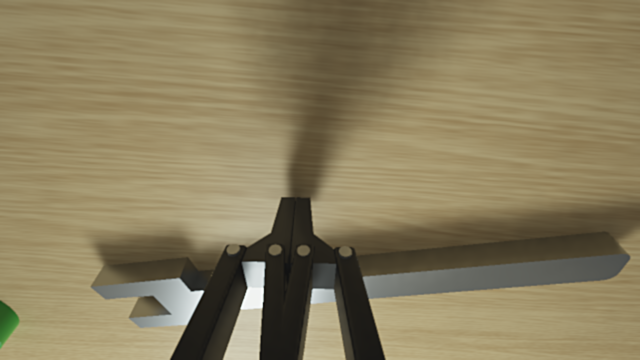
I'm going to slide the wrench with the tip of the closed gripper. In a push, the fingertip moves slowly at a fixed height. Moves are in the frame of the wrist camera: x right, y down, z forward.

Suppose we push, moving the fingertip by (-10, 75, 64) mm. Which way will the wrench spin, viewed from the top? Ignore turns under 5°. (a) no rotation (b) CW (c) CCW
c
